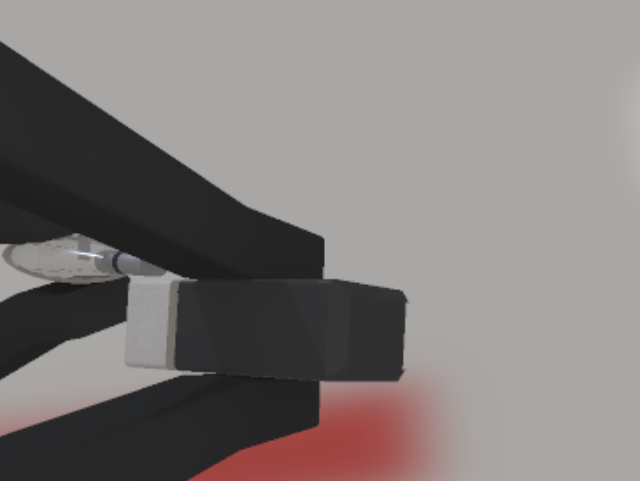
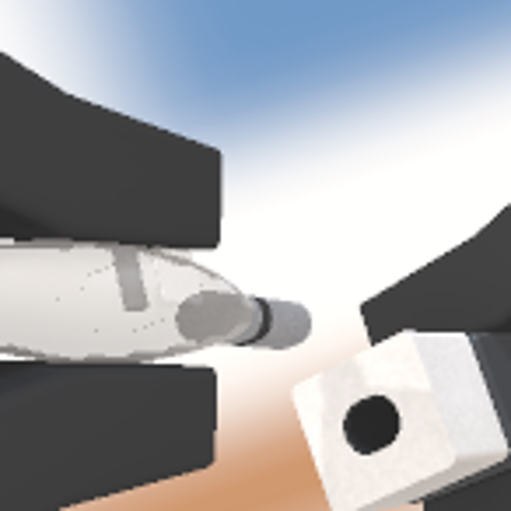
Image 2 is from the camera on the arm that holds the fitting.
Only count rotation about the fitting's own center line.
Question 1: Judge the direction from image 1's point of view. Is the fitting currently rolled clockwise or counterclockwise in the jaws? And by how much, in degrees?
Clockwise, 20 degrees
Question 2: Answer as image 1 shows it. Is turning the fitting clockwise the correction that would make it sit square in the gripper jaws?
No
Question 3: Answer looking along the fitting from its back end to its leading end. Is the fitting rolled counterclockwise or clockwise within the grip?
Counterclockwise
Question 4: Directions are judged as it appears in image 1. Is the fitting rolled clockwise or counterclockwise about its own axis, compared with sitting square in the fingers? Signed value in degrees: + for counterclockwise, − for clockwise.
-20
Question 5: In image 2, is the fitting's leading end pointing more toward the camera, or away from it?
Away
